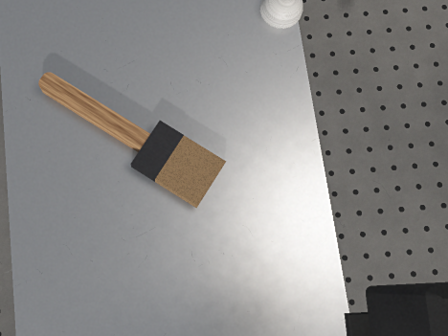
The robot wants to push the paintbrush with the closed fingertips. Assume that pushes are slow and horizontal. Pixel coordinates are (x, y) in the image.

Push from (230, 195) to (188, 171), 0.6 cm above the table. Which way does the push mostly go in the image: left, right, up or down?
left

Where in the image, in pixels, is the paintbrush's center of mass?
(143, 142)

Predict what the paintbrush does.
It slides along with almost no turn.
